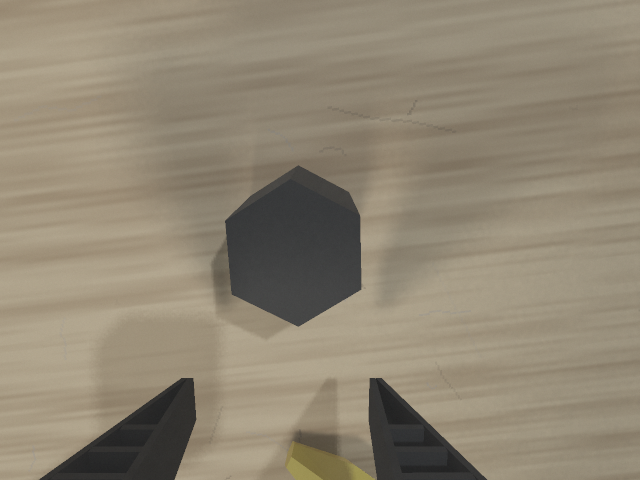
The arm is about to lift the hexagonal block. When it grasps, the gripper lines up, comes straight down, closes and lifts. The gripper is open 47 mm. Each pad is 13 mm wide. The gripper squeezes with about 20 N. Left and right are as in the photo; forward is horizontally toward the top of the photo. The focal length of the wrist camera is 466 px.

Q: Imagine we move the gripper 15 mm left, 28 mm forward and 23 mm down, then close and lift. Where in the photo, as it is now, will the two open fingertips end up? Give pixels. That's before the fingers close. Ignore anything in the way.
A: (159, 275) and (314, 275)

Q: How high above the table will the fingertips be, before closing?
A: 12 mm

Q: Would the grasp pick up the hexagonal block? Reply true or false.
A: false
